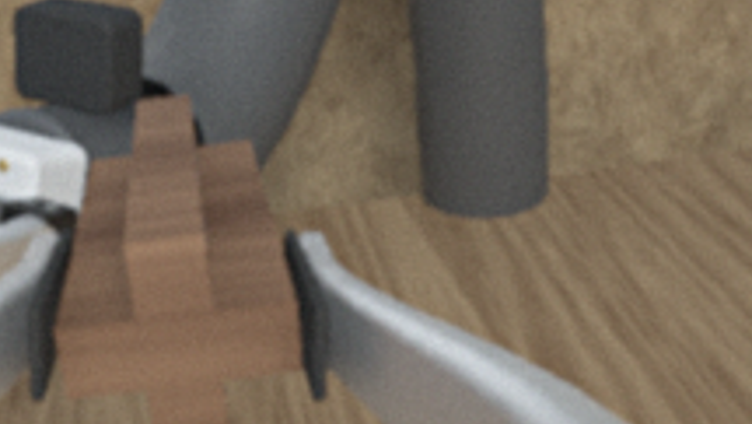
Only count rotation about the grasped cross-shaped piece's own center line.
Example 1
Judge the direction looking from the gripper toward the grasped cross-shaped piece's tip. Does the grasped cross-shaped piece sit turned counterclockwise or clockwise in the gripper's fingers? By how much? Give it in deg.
7 degrees counterclockwise
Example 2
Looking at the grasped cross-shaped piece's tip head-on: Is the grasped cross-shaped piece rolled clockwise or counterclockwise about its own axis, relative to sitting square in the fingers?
Clockwise
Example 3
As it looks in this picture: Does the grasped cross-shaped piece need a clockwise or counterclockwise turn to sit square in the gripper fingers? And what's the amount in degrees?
7 degrees clockwise
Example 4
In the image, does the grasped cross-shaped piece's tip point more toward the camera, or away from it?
Away
